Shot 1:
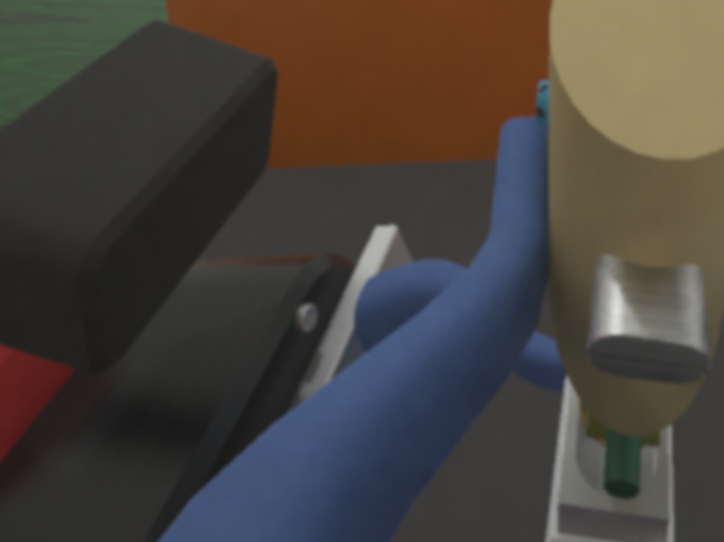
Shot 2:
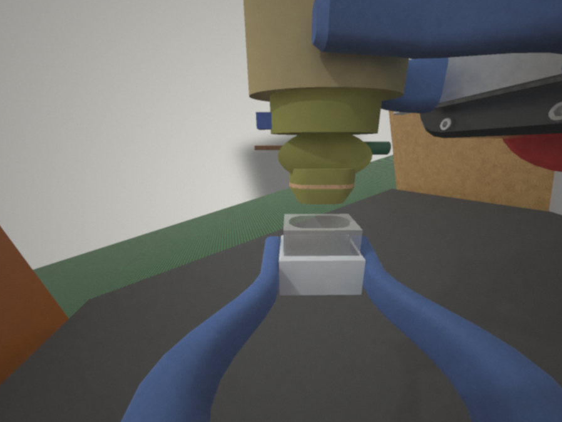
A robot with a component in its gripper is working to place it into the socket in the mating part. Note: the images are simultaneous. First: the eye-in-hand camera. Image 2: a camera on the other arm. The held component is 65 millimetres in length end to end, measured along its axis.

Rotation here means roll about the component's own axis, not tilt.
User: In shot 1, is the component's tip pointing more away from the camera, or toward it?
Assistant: away
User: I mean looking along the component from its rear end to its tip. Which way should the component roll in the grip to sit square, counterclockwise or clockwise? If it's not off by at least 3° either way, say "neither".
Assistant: counterclockwise
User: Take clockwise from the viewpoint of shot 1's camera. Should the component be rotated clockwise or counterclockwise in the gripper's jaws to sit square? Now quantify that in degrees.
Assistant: 8° counterclockwise
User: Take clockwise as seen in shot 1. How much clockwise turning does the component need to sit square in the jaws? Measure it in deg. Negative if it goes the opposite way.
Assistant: -8
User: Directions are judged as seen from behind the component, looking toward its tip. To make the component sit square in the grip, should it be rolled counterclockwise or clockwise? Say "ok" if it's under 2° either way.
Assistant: counterclockwise
